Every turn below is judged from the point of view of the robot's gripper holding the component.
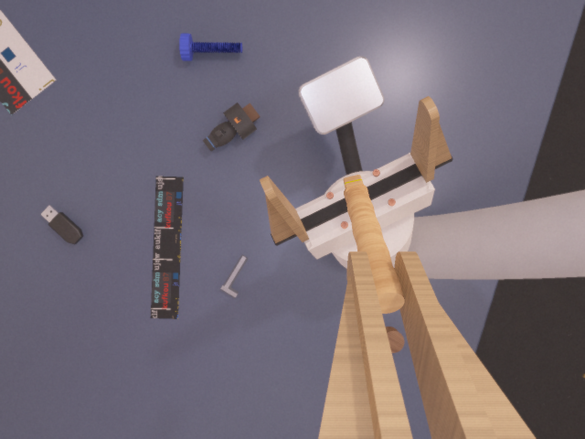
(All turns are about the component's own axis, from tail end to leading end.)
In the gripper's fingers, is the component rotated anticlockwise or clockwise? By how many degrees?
anticlockwise, 14 degrees
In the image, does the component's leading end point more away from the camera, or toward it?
away
